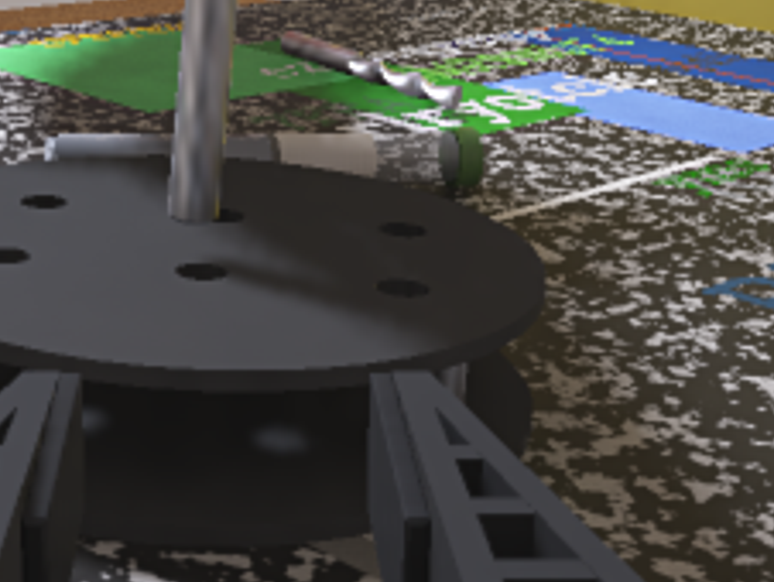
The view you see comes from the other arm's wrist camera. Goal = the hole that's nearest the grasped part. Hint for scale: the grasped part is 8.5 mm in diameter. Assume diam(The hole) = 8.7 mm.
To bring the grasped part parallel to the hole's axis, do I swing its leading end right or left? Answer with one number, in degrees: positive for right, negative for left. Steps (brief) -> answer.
Leading end at (192,218)
30 mm back along its center line: (207,41)
If it were straight, that would be at (201,40)
The difference has a component of 6.6 px right
At about 6.21 px/mm, that's 6.6 / 6.21 = 1.1 mm
Its top leans asin(1.1 / 30) = 2° that way, so its leading end points left
Answer: +2

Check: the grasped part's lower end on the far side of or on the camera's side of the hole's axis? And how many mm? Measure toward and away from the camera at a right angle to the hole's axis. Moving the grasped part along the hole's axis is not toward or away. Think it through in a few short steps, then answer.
Leading end at (192,218), hole at (201,271)
Gap along the axis ≈ 6.8 mm
Pushed straight in, it lands at (190,257)
Its miss has a component of 13.5 px away from the camera
Scale that way ≈ 1.9 px/mm
Offset = 13.5 / 1.9 = 7.1 mm
Answer: 7.1 mm to the far side
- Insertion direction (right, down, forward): [-0.05, 0.97, 0.24]
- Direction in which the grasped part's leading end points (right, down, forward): [-0.09, 0.96, 0.27]
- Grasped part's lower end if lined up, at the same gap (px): (203,231)
